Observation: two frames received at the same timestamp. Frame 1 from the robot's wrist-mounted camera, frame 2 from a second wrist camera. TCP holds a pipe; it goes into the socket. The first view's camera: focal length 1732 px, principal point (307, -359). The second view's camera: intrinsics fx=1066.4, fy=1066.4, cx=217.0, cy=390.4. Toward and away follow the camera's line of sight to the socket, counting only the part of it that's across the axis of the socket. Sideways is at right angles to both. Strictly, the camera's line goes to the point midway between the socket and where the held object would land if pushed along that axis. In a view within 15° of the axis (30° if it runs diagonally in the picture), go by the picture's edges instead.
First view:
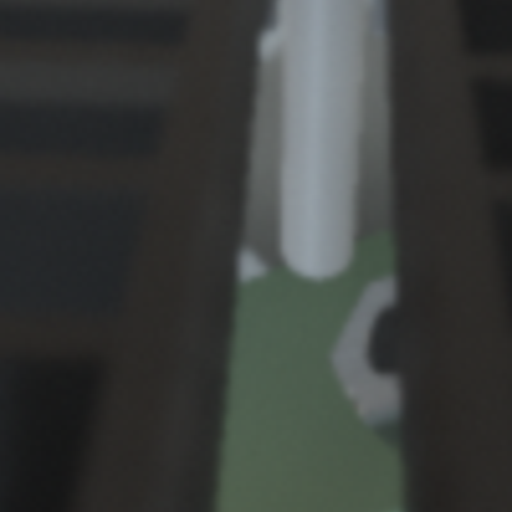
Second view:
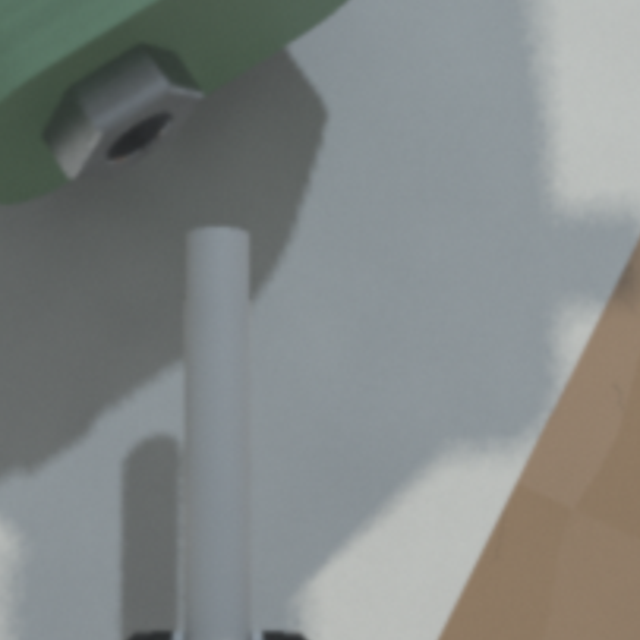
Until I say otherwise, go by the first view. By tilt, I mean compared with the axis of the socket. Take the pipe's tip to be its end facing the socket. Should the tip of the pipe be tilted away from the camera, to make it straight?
No
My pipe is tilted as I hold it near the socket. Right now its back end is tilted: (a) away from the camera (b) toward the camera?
b
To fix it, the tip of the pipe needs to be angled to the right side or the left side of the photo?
It needs to be angled to the right side.
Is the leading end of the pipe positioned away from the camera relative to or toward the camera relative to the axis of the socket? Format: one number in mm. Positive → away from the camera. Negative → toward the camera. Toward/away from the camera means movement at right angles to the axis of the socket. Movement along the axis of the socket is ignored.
2.5
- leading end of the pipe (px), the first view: (317, 246)
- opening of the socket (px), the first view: (400, 335)
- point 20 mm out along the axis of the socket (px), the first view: (284, 215)
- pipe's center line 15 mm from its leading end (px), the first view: (321, 141)
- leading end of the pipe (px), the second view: (217, 236)
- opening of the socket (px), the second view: (138, 138)
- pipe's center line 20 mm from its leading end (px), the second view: (217, 429)
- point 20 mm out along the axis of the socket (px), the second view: (248, 299)
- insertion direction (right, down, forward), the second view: [-0.55, -0.83, 0.08]
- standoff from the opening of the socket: 12.5 mm
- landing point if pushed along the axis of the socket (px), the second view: (150, 138)
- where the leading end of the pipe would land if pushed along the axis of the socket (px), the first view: (388, 319)
